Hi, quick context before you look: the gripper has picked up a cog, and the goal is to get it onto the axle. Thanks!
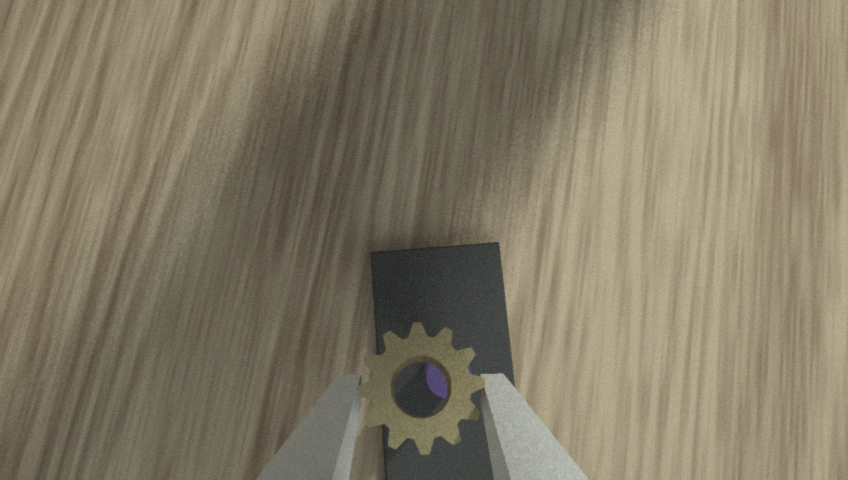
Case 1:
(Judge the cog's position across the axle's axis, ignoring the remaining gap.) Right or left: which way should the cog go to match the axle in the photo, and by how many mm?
Right, 8.7 mm

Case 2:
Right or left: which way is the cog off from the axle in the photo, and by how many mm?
Left, 8.7 mm

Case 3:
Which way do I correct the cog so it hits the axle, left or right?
right

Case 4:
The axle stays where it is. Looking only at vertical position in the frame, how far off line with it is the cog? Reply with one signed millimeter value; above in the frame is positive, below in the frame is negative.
-2.8 mm

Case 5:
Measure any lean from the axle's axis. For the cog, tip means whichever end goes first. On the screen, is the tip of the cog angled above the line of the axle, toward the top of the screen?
No

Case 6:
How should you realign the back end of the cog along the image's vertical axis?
Tilt it down

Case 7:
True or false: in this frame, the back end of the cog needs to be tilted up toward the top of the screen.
False
